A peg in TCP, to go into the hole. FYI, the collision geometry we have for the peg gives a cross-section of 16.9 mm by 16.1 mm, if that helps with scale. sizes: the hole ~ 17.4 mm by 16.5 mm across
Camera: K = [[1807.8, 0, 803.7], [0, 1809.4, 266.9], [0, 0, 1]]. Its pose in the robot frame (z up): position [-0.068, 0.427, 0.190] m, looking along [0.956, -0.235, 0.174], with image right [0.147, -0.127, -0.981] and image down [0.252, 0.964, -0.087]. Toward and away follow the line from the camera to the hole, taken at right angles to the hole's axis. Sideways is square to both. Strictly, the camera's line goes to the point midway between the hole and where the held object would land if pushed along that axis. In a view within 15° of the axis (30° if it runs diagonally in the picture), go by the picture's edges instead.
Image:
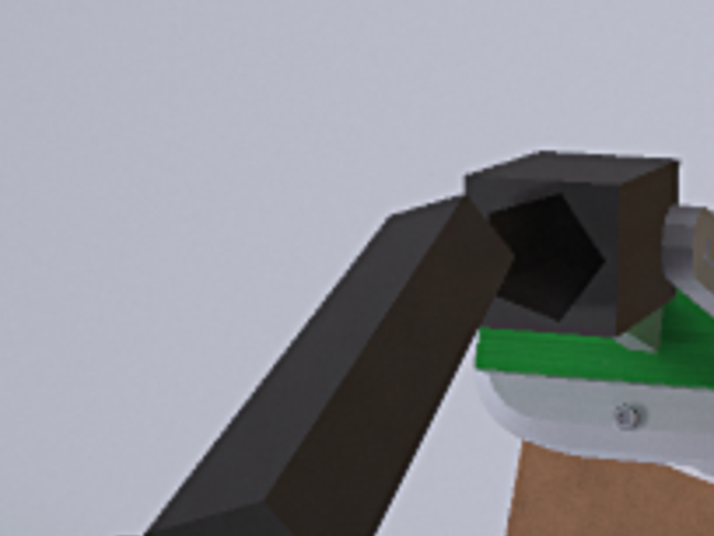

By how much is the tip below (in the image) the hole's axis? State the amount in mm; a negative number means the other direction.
-5.2

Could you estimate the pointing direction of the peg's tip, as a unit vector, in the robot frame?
[0.83, -0.52, 0.19]

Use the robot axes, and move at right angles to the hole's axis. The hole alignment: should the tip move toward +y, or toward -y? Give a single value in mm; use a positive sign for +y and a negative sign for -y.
0.4

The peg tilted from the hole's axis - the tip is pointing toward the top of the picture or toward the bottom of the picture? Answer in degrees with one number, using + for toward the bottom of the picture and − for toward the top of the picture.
-12.2

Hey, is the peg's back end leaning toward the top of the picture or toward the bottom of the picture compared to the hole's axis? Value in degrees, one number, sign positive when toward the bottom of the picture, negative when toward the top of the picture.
12.2

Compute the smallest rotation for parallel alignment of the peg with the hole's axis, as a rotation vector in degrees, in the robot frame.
[5, 11, 8]

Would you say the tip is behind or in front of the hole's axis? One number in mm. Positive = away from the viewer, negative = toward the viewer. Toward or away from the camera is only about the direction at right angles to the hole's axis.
9.0

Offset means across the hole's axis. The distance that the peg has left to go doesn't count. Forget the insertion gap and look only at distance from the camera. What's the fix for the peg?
Move it toward the camera.

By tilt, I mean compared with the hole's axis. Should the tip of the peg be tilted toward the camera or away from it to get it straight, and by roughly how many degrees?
Toward the camera, 6.8°

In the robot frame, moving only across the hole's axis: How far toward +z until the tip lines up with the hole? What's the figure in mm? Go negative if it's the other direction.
-10.4

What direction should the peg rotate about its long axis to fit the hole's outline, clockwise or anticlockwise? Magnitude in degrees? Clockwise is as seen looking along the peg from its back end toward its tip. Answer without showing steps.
0.1° anticlockwise

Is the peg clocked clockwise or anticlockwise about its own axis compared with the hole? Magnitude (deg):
0.1° clockwise
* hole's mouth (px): (540, 256)
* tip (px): (446, 255)
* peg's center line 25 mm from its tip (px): (406, 320)
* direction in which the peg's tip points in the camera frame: [0.00, -0.31, 0.95]
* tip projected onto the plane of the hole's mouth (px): (465, 247)
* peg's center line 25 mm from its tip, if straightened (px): (363, 290)
